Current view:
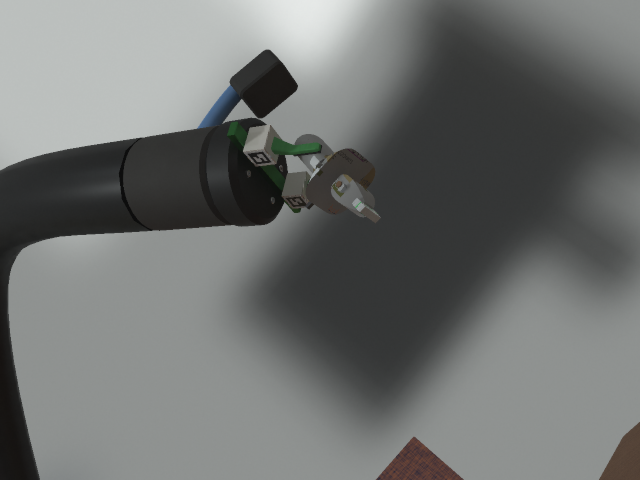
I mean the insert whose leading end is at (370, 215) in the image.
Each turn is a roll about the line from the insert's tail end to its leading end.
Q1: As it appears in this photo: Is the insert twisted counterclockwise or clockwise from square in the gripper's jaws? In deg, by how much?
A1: 12° counterclockwise

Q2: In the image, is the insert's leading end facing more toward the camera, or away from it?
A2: Toward

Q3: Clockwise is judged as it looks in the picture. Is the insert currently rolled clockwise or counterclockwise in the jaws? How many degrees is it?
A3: 12° counterclockwise
